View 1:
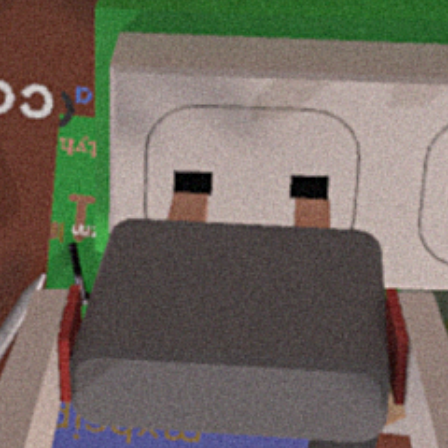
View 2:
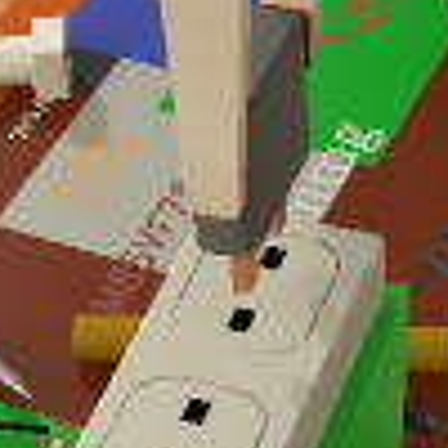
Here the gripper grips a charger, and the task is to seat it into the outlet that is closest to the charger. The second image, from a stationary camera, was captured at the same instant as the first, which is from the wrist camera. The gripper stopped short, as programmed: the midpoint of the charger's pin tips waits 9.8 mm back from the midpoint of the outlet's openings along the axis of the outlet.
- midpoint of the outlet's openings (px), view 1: (251, 185)
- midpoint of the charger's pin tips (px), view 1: (251, 204)
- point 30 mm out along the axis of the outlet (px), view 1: (252, 268)
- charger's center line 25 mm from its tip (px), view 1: (240, 289)
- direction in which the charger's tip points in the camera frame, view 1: [0.08, -0.42, 0.90]
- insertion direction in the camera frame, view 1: [0.00, -0.34, 0.94]
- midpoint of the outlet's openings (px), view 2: (257, 288)
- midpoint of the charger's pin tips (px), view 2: (261, 257)
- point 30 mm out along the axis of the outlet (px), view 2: (255, 186)
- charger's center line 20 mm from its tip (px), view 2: (253, 182)
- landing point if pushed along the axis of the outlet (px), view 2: (261, 289)
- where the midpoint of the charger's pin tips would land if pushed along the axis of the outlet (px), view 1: (251, 180)

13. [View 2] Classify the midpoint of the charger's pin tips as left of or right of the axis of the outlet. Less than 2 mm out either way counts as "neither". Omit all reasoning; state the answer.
neither

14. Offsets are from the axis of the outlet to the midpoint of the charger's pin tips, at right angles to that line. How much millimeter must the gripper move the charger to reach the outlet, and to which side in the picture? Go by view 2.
1.0 mm to the left

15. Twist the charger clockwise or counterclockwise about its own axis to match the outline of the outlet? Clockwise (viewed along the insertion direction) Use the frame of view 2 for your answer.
clockwise

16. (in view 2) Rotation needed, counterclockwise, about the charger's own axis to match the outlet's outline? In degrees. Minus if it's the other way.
-2

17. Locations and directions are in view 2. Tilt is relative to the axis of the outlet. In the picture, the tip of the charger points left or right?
right

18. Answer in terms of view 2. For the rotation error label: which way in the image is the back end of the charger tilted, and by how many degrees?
Left, 4°

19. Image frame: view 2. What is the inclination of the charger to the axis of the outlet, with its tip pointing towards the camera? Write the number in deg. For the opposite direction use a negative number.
6

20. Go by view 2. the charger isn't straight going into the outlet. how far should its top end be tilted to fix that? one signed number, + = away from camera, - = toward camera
-6°
